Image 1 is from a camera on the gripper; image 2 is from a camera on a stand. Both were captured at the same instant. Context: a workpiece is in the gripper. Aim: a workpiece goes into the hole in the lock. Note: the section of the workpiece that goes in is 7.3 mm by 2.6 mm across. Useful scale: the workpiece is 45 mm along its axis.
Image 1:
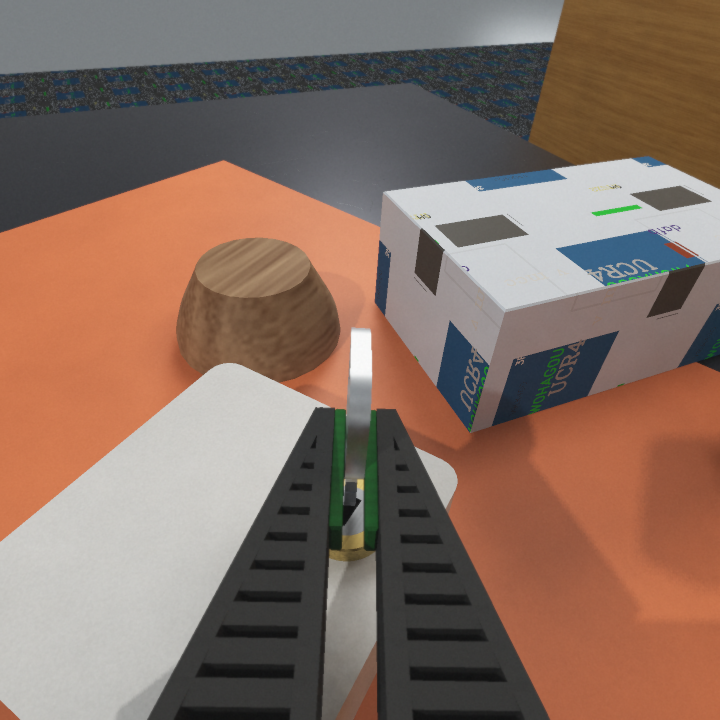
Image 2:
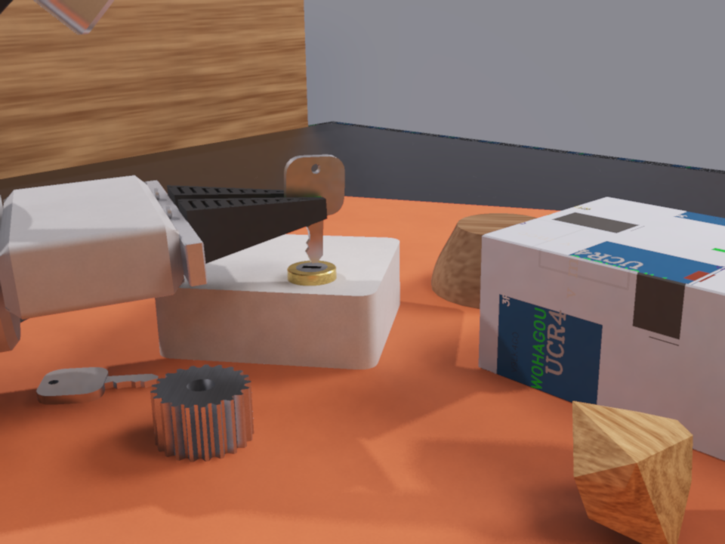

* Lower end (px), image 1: (349, 501)
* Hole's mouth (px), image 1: (347, 509)
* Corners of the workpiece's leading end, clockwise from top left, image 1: (343, 497), (355, 497), (354, 505), (343, 505)
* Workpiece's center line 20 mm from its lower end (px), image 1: (353, 445)
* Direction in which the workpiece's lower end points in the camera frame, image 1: [-0.06, 0.77, 0.63]
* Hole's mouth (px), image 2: (311, 267)
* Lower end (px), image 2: (313, 262)
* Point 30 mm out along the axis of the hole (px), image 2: (309, 197)
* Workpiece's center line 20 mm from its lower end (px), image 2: (314, 215)
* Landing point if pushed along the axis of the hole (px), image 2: (313, 267)
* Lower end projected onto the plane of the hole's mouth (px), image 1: (349, 507)

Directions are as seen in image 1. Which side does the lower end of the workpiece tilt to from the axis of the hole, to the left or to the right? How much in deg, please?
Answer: 1 degree left

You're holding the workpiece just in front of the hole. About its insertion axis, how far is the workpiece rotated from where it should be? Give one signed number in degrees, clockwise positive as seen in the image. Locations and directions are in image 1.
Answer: -30°

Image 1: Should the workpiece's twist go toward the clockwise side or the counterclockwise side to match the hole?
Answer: clockwise

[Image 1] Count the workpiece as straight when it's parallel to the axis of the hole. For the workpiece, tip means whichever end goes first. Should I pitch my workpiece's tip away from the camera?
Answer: Yes.

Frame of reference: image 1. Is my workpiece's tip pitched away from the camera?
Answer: No.

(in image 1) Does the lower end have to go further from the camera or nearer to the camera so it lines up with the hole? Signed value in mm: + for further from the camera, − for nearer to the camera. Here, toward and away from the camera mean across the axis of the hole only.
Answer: -0.8

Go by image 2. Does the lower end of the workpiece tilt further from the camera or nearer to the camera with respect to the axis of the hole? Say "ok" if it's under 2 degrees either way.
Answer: ok
